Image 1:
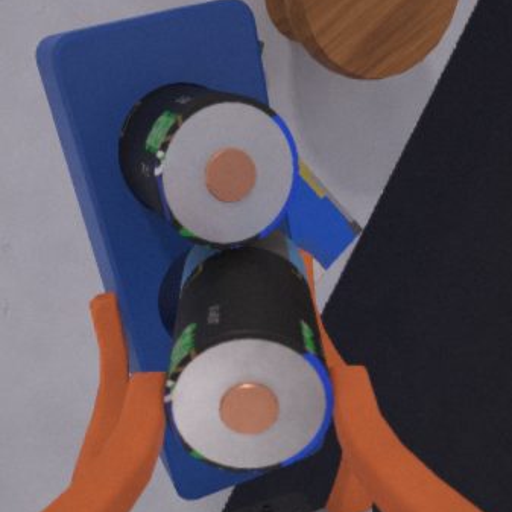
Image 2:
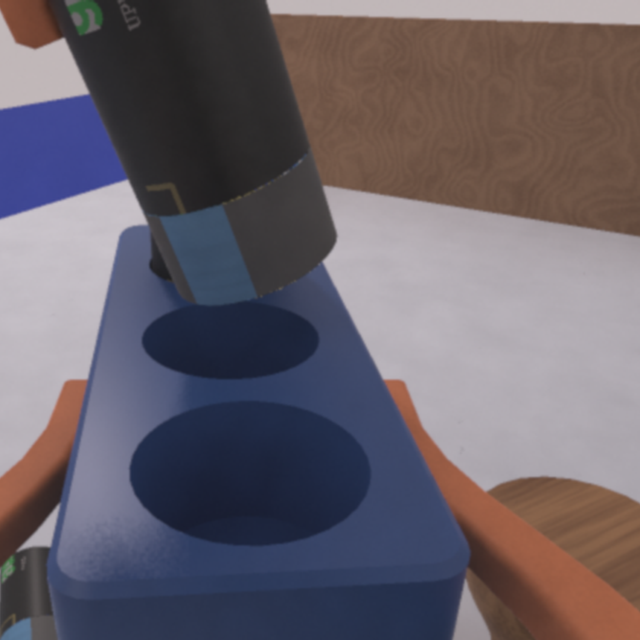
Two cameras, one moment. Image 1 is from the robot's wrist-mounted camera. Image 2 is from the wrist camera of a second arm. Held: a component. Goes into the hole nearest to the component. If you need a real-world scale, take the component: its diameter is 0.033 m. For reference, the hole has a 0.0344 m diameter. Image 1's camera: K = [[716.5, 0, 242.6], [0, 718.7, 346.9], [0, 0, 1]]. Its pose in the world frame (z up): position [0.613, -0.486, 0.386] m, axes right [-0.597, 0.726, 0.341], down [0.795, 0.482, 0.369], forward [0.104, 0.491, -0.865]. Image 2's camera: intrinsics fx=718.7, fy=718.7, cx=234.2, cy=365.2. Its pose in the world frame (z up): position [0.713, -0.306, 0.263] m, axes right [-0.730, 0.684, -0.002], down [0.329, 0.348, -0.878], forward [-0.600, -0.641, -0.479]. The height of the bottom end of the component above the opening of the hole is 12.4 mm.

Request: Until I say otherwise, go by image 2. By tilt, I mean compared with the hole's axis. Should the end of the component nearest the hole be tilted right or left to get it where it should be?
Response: left
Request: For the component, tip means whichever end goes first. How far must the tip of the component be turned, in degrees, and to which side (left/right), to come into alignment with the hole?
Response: 20 degrees, left
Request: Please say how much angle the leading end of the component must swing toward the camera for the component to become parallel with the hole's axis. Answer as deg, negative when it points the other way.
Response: +4
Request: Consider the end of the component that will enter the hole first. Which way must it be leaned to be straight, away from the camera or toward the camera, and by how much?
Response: Toward the camera, 4°
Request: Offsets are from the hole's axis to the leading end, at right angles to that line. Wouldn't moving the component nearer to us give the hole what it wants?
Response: Yes
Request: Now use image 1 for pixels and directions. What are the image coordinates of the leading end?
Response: x=244, y=279
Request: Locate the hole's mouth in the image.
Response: x=216, y=298
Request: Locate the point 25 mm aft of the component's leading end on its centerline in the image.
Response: x=246, y=322
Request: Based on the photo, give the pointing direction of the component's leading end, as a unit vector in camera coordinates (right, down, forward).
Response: [-0.01, -0.49, 0.87]
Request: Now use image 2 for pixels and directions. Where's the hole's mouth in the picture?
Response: x=230, y=336
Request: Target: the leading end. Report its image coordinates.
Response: x=256, y=260
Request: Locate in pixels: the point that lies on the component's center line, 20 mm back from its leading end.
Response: x=220, y=165
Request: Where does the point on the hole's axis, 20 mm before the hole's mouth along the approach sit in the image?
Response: x=230, y=236
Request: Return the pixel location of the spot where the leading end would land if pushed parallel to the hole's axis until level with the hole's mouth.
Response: x=255, y=318
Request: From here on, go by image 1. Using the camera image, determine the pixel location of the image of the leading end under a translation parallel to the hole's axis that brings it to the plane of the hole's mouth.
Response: x=229, y=267
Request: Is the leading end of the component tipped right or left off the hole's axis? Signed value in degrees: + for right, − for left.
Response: +19
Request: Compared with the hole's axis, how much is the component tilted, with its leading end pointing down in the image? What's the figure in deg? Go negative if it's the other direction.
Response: -6
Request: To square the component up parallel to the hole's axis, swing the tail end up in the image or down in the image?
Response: up
